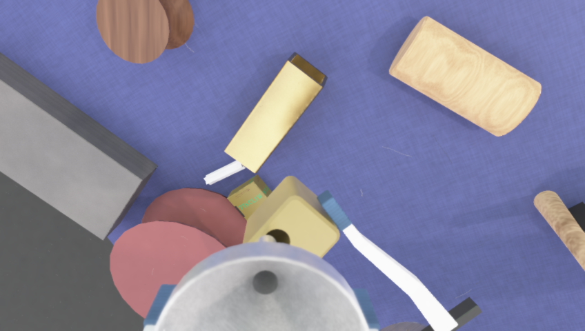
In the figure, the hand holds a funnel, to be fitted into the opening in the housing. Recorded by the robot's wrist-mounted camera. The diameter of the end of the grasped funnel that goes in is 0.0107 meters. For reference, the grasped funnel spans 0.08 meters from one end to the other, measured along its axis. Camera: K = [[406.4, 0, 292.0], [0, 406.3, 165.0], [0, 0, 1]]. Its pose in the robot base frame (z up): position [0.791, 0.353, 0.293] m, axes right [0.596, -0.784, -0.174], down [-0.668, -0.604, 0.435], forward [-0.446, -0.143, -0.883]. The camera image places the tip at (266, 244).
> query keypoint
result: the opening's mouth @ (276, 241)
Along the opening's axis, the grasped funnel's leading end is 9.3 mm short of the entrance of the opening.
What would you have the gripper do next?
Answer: Move the funnel 4.6 mm to the right and 2.3 mm further from the camera. Then guide it straight in.

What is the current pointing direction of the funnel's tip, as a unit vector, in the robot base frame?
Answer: [-0.35, 0.00, -0.94]

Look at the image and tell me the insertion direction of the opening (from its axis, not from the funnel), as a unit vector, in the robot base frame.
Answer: [-0.35, 0.00, -0.94]

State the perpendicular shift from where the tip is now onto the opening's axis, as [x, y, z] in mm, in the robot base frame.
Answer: [0.9, -5.1, -0.3]

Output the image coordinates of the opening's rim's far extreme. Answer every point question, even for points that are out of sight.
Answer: (276, 254)

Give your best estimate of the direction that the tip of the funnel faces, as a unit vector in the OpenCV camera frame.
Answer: [-0.05, -0.17, 0.98]

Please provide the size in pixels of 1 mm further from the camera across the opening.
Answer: 2.0

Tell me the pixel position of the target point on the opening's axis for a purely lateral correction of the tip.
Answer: (277, 249)

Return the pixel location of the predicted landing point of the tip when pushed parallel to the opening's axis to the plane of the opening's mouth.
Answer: (267, 237)
